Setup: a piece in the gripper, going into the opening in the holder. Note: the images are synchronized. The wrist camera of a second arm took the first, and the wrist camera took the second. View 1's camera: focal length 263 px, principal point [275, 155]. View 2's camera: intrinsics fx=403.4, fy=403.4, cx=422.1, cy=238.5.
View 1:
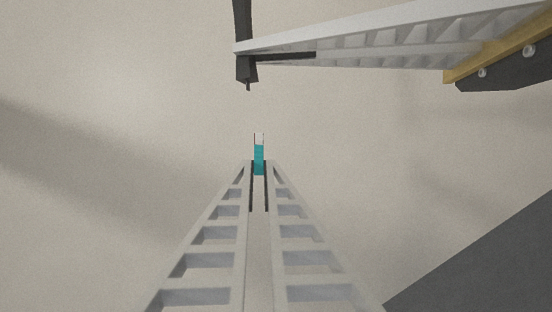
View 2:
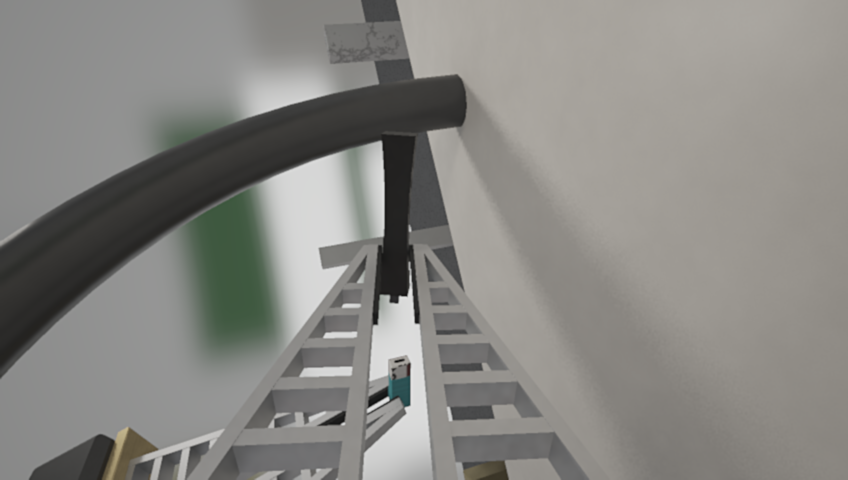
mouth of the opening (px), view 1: [258, 132]
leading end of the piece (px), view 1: [248, 90]
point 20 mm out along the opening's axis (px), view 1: [258, 97]
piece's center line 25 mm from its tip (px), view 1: [245, 46]
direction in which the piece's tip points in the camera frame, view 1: [0.07, 1.00, -0.01]
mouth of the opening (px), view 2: [399, 360]
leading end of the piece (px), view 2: [394, 303]
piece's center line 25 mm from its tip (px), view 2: [396, 242]
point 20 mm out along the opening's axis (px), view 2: [399, 319]
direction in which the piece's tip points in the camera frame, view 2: [-0.06, 0.93, 0.35]
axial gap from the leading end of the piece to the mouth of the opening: 23.8 mm
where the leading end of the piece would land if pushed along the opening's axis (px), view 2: [394, 351]
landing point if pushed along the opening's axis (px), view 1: [248, 132]

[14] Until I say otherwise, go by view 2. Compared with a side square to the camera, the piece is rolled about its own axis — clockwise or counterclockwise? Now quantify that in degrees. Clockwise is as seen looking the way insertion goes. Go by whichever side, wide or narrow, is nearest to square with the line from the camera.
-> Can't tell exactly from this view: probably between 31° clockwise and 3° counterclockwise. I'd look again from closer, or from another side.

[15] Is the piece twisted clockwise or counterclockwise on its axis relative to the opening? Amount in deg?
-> Unclear from this view: probably between 38° clockwise and 3° clockwise. I'd look again from closer, or from another side.

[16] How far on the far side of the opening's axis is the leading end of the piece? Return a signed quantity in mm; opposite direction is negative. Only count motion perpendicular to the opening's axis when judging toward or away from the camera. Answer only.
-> 5.6

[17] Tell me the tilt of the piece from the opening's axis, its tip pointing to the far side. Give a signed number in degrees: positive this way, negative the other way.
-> -5

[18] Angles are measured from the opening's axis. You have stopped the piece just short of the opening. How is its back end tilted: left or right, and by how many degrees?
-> Right, 2°

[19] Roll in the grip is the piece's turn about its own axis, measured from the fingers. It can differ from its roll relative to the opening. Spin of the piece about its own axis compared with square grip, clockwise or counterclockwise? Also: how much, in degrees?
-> Can't tell exactly from this view: somewhere between 25° clockwise and 9° counterclockwise. A closer look or another angle would help.

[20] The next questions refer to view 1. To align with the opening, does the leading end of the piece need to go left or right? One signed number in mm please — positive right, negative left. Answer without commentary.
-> 5.9
